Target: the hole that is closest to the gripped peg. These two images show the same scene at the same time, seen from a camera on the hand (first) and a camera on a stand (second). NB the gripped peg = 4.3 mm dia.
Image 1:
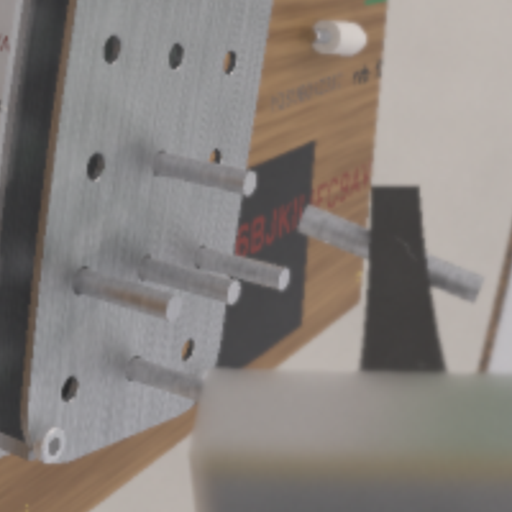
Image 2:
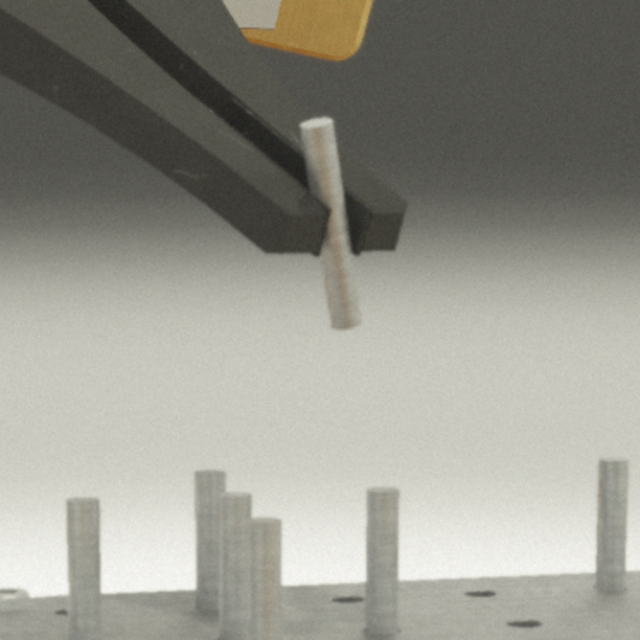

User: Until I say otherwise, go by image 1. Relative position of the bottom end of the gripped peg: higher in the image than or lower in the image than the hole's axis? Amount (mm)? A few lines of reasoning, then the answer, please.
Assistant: Tip at (303, 217), hole at (96, 166)
Gap along the axis ≈ 38.1 mm
Pushed straight in, it lands at (97, 169)
Its miss has a component of 2.2 px toward the bottom of the picture
Scale that way ≈ 6.14 px/mm
Offset = 2.2 / 6.14 = 0.4 mm
So: 0.4 mm lower
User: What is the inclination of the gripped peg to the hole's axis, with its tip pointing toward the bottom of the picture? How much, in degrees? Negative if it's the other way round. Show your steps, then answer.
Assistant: Tip at (303, 217)
20 mm back along its center line: (429, 270)
If it were straight, that would be at (430, 247)
The difference has a component of 22.6 px toward the bottom of the picture
At about 7.01 px/mm, that's 22.6 / 7.01 = 3.2 mm
Its back end leans asin(3.2 / 20) = 9° that way, so its tip points toward the top of the picture
So: -9
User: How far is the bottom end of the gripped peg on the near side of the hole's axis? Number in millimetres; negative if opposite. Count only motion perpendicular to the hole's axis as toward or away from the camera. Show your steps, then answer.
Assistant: Image 1: tip at (303, 217), hole at (96, 166)
Image 2: tip at (346, 324), hole at (347, 599)
Let g be the gap along the axis, d the offset away from image 1's camera, and s the offset downward in image 1
s ≈ 0.4 mm
In image 1 it looks 31.2 mm out along the axis: 0.81 g + 0.58 d = 31.2
In image 2 it looks 37.1 mm out along the axis: 0.98 g - 0.21 d - 0.01 s = 37.1
Solving: g = 38.0 mm, d = 0.7 mm
So: -0.7
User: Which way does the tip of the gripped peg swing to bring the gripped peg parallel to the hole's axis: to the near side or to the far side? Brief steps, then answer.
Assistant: If it were straight, the gripped peg would be seen about 65° from end-on
It's seen about 81° from end-on
Its back end leans 81 - 65 = 16° to the far side, so its tip points to the near side
So: far side
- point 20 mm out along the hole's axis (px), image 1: (198, 190)
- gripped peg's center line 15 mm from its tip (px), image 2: (330, 218)
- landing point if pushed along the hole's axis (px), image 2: (345, 600)
